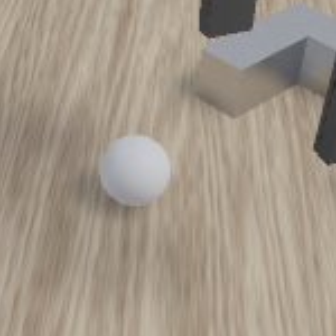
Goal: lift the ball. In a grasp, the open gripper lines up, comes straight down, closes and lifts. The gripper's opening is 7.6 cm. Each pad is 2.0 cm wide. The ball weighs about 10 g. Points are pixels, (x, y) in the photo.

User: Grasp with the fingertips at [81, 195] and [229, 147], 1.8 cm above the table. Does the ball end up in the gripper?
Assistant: Yes.
